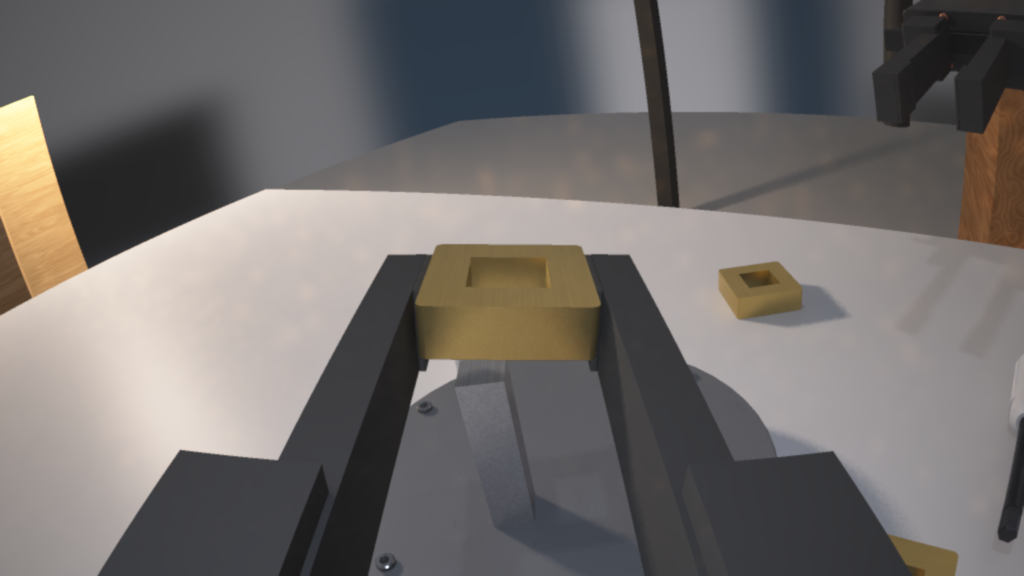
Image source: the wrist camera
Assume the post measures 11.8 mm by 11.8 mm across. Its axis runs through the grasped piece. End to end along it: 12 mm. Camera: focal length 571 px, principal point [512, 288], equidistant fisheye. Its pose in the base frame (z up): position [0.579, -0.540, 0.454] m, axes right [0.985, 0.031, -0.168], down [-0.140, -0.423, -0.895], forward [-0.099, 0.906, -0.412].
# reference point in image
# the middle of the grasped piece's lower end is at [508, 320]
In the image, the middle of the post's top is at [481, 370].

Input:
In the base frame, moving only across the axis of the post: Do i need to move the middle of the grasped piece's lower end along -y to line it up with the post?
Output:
yes
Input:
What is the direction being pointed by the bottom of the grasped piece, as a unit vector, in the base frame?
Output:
[-0.17, -0.03, -0.98]
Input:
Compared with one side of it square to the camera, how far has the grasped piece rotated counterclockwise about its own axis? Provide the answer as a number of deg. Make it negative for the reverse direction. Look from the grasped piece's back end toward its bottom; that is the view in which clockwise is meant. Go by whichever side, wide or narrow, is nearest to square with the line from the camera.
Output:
0
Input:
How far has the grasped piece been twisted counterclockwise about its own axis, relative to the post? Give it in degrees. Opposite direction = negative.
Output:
2
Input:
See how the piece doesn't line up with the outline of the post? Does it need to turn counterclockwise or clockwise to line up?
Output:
clockwise
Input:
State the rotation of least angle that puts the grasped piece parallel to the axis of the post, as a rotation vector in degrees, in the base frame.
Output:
[1, -10, 0]
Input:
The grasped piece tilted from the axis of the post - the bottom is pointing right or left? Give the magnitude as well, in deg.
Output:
left, 10 degrees
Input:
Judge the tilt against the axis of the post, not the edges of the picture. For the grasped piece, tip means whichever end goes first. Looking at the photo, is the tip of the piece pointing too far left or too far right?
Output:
It's pointing too far left.
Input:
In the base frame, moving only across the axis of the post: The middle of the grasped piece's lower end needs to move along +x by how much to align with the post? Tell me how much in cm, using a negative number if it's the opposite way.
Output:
-0.88
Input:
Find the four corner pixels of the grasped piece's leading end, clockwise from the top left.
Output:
[438, 288], [578, 289], [597, 361], [417, 359]
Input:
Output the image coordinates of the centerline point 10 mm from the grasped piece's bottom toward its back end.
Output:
[508, 280]
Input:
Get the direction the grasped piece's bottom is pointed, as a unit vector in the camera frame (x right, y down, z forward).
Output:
[-0.01, 0.92, 0.40]
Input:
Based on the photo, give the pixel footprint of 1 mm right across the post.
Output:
4.1
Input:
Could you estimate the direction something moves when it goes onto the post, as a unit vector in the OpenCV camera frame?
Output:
[0.17, 0.90, 0.41]
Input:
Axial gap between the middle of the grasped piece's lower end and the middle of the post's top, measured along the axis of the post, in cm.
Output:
1.23 cm
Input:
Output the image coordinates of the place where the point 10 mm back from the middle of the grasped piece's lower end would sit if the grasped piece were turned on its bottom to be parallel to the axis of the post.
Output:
[500, 281]
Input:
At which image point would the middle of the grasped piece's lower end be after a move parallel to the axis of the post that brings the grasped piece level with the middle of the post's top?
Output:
[516, 364]
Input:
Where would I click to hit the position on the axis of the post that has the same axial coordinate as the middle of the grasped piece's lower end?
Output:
[470, 326]
